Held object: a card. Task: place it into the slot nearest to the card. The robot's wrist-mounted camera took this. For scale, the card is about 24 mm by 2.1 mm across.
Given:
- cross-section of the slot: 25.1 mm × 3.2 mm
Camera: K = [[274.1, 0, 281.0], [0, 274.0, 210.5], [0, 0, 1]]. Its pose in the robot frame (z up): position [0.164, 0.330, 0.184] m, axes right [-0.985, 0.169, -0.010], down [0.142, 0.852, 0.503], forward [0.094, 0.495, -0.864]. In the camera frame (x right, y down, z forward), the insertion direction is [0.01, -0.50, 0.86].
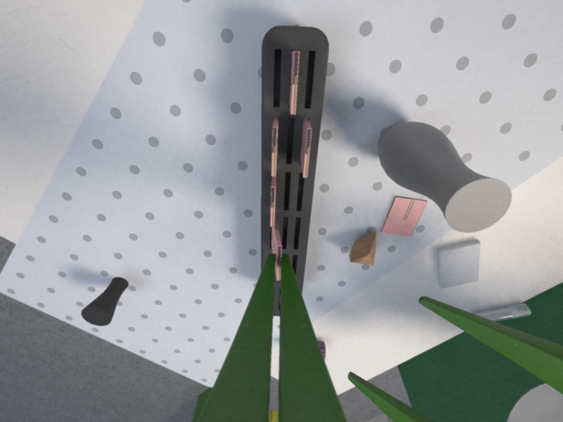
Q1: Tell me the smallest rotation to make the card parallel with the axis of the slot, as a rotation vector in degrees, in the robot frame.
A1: [1, 8, 0]

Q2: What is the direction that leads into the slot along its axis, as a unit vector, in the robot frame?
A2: [0.00, 0.00, -1.00]

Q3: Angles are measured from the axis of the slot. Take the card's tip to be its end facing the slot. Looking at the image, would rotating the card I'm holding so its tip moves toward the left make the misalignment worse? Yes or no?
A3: Yes

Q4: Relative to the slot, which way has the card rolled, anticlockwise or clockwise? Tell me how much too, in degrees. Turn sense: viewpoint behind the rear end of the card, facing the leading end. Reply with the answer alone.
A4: Anticlockwise, 0.6°

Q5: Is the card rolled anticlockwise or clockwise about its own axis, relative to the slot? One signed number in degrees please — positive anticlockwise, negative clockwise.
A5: 0.6

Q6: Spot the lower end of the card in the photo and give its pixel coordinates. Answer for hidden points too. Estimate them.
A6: [273, 230]

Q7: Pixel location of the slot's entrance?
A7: [272, 233]

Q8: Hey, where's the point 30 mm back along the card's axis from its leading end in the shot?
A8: [278, 261]

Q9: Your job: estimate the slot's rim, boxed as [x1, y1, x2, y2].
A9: [269, 216, 275, 248]

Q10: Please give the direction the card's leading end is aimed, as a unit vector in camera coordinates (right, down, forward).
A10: [-0.12, -0.49, 0.86]

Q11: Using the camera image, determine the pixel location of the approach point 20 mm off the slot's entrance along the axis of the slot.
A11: [271, 252]

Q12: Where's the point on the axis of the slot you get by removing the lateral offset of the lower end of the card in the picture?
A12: [272, 233]

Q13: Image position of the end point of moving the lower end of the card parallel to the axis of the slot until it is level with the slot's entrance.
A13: [273, 230]
